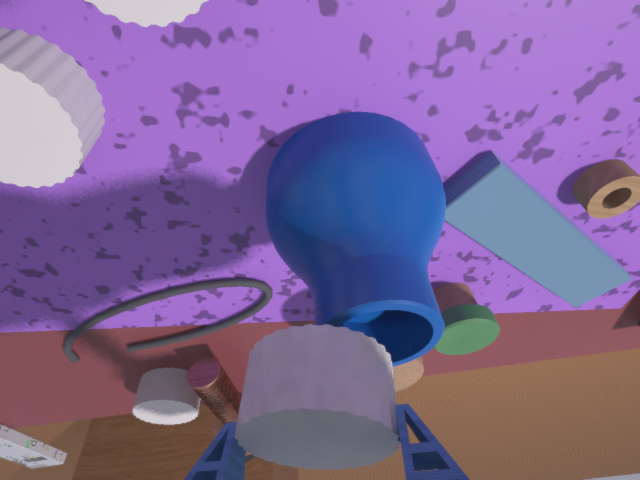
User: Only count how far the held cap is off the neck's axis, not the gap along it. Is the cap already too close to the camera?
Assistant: No
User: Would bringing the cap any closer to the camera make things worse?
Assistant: No
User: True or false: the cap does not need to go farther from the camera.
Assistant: True
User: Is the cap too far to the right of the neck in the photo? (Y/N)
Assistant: N
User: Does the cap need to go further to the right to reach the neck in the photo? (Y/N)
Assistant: Y
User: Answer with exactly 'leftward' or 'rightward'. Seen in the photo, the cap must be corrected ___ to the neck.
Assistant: rightward
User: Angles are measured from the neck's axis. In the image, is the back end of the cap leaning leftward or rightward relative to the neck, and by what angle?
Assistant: Leftward, 6°
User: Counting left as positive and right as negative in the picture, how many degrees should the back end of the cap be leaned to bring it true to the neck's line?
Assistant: -6°
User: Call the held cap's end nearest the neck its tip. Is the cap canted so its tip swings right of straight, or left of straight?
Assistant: Right
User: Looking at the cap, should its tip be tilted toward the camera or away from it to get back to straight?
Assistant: toward
